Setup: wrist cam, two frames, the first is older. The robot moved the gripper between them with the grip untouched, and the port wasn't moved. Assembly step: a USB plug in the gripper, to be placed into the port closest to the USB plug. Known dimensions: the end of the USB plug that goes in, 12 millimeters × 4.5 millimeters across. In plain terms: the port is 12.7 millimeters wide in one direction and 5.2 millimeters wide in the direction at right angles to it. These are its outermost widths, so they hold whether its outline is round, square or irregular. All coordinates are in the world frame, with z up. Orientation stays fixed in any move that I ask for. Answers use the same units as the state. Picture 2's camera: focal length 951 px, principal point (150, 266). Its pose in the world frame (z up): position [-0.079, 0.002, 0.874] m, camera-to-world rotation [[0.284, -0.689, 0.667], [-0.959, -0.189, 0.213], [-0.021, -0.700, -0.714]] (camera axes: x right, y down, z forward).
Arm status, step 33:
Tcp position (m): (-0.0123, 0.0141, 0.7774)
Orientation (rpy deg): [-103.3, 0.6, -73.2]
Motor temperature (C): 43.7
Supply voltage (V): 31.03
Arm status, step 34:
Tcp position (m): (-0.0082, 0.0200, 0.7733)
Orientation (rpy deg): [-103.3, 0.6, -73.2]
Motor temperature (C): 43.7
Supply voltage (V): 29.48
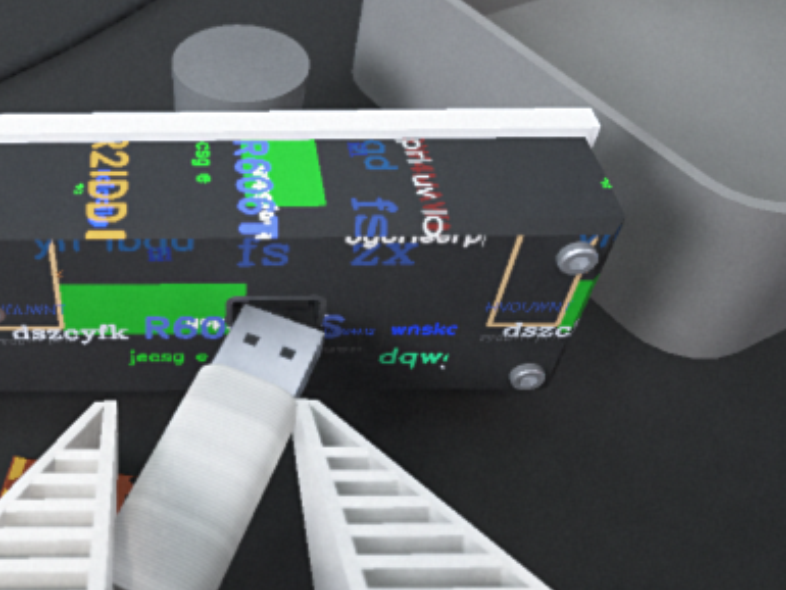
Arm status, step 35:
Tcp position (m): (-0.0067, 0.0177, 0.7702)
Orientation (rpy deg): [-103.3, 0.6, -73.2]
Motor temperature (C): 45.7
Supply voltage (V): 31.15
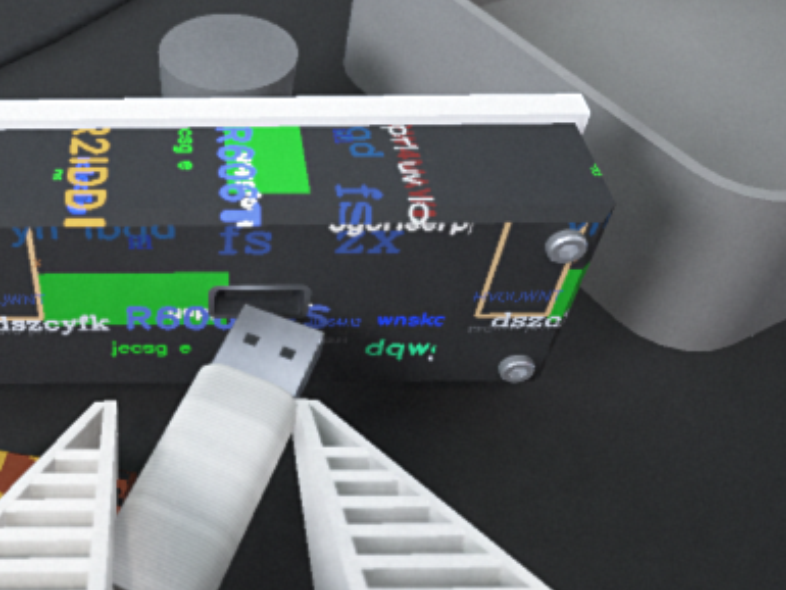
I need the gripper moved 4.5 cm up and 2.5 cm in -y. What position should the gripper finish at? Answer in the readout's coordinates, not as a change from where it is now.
(-0.0067, -0.0073, 0.8152)

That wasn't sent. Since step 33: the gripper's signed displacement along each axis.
(0.0056, 0.0036, -0.0072)
